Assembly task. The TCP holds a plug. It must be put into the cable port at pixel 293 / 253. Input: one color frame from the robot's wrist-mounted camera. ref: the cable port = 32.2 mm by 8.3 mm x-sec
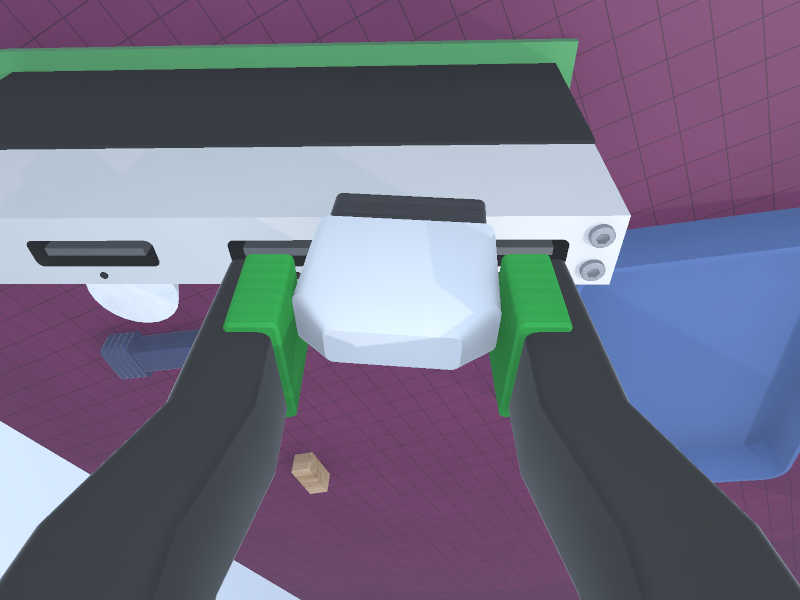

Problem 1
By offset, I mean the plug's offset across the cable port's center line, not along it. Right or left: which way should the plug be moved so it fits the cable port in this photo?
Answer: left
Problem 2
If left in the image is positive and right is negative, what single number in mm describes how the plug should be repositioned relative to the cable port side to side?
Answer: +24.5 mm
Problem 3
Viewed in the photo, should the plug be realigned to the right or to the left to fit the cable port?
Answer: Left
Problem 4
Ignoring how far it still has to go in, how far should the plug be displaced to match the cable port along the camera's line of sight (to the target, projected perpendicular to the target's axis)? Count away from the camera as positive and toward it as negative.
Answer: +23.1 mm
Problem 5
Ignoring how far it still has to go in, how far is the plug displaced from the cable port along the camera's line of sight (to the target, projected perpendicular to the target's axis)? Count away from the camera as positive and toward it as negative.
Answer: -23.1 mm
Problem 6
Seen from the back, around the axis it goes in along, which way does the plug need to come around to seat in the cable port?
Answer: Counterclockwise
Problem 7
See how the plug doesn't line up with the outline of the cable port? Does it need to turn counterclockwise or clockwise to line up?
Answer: counterclockwise
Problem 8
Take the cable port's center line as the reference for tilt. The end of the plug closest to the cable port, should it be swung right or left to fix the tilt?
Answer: It should be swung left.
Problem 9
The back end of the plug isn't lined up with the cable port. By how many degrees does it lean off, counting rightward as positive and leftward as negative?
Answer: -3°
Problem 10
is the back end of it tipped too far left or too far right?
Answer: left
